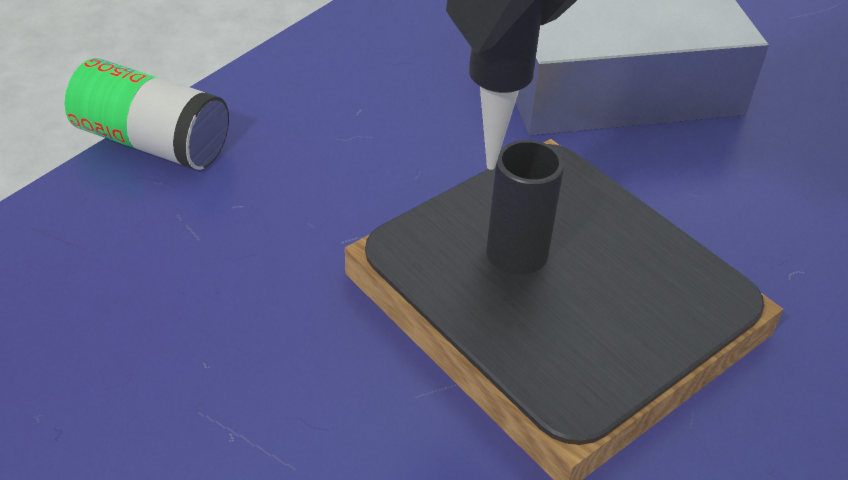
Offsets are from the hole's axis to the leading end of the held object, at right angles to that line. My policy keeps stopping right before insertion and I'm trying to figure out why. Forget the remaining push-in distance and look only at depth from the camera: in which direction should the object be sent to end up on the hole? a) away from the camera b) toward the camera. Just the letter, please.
a
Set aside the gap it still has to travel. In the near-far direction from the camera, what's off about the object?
It's too near the camera.
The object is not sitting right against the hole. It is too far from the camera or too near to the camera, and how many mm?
Too near to the camera, by 6.9 mm.
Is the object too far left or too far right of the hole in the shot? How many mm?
Left, 10.5 mm
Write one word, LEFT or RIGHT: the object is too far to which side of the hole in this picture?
LEFT
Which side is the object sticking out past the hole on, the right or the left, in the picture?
left
